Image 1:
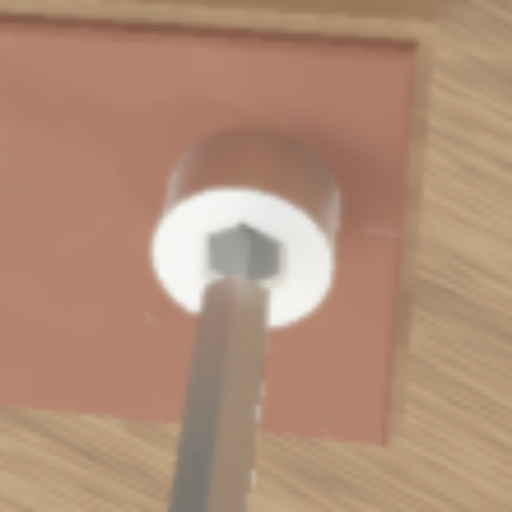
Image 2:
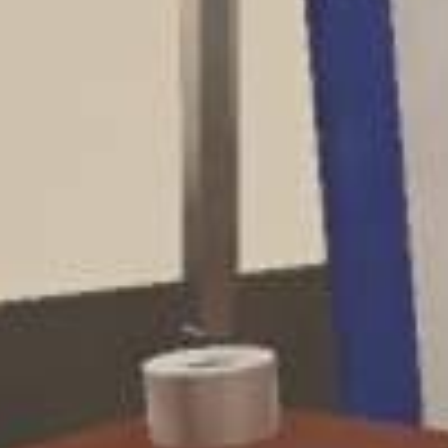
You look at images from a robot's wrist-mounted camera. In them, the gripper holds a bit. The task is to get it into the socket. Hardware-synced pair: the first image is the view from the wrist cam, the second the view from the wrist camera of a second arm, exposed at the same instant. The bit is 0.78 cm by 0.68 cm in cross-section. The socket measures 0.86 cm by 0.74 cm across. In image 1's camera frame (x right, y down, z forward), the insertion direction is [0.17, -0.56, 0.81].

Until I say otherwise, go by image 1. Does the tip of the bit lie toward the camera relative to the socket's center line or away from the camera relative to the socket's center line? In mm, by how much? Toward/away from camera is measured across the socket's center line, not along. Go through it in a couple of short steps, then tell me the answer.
Image 1: tip at (236, 297), socket at (242, 261)
Image 2: tip at (210, 329), socket at (209, 360)
Let g be the gap along the axis, d the offset away from image 1's camera, and s the offset to the right in image 1
s ≈ 0.1 mm
In image 1 it looks 3.6 mm out along the axis: 0.66 g + 0.75 d = 3.6
In image 2 it looks 4.3 mm out along the axis: 0.98 g - 0.16 d + 0.11 s = 4.3
Solving: g = 4.5 mm, d = 0.8 mm
So: away, 0.8 mm

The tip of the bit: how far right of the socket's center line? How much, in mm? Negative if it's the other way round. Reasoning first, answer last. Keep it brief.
Tip at (236, 297), socket at (242, 261)
Gap along the axis ≈ 4.5 mm
Pushed straight in, it lands at (242, 267)
Its miss has a component of 1.5 px right
Scale that way ≈ 10.01 px/mm
Offset = 1.5 / 10.01 = 0.1 mm
So: 0.1

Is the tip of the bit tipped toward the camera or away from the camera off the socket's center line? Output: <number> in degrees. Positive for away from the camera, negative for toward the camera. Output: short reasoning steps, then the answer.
If it were straight, the bit would be seen about 43° from end-on
It's seen about 48° from end-on
Its rear end leans 48 - 43 = 5° away from the camera, so its tip points toward the camera
So: -5
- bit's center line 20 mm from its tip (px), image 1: (215, 464)
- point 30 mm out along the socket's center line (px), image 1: (199, 490)
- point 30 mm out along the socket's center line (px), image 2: (187, 144)
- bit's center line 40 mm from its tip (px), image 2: (209, 36)
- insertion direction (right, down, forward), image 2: [0.05, 0.97, 0.23]
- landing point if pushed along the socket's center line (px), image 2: (213, 360)
